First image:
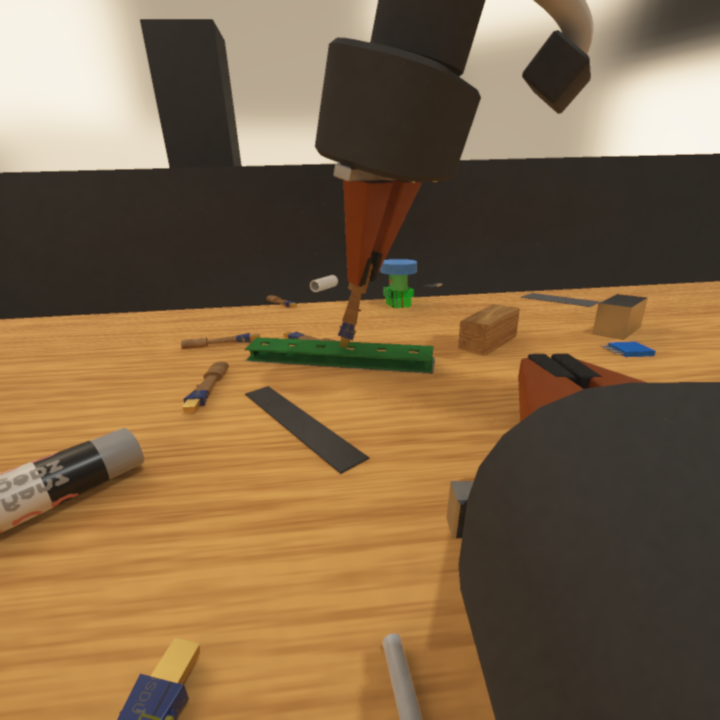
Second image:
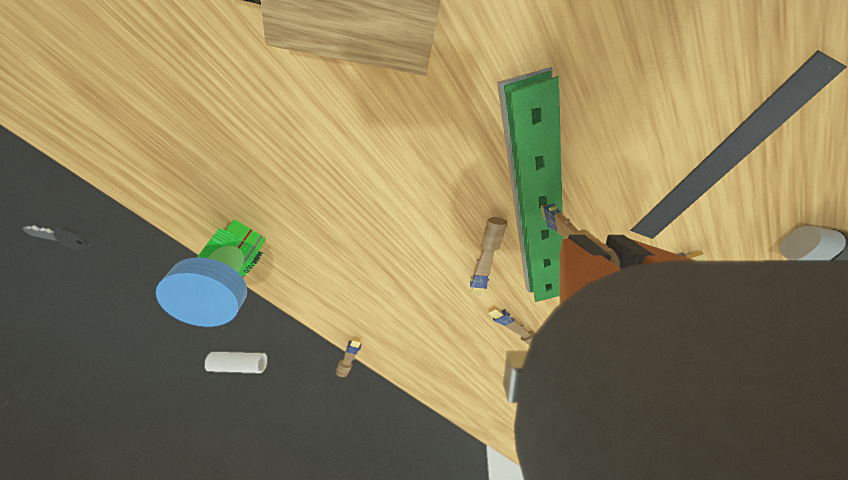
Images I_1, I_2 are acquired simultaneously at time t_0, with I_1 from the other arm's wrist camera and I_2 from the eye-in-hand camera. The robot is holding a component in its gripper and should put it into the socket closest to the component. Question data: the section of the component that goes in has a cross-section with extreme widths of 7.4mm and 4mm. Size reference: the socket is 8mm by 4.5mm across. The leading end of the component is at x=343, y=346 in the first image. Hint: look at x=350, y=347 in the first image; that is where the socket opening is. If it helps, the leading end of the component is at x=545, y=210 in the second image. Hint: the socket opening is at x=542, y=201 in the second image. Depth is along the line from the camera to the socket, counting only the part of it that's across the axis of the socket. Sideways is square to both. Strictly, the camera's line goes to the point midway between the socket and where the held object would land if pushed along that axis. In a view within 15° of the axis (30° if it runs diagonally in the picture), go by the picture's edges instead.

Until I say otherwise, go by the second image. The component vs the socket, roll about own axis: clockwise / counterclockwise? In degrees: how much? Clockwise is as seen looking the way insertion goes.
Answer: Counterclockwise, 2°
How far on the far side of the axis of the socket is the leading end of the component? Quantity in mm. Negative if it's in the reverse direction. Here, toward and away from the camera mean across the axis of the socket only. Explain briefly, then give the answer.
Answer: The second image: tip at x=545, y=210, socket at x=542, y=201
The first image: tip at x=343, y=346, socket at x=350, y=347
Let g be the gap along the axis, d the offset away from the second image's camera, and s the offset to the right in the second image
s ≈ -1.6 mm
In the second image it looks 4.8 mm out along the axis: 0.65 g + 0.76 d = 4.8
In the first image it looks 1.6 mm out along the axis: 0.88 g - 0.04 d - 0.47 s = 1.6
Solving: g = 1.2 mm, d = 5.3 mm
Answer: 5.3
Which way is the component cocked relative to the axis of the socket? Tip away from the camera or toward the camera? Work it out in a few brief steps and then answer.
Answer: If it were straight, the component would be seen about 42° from end-on
It's seen about 26° from end-on
Its tail end leans 42 - 26 = 16° toward the camera, so its tip points away from the camera
Answer: Away
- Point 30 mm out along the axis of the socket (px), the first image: x=347, y=311
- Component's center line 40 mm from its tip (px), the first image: x=354, y=300
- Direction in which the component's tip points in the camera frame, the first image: [-0.23, 0.80, 0.55]
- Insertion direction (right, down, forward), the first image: [0.07, 0.86, 0.50]
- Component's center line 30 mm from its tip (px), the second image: x=566, y=228
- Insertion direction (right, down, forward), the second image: [-0.09, -0.63, 0.77]
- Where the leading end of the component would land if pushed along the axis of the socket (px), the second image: x=544, y=209
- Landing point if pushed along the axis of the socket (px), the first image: x=343, y=347
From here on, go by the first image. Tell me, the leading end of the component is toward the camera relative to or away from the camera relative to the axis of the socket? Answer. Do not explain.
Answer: Away
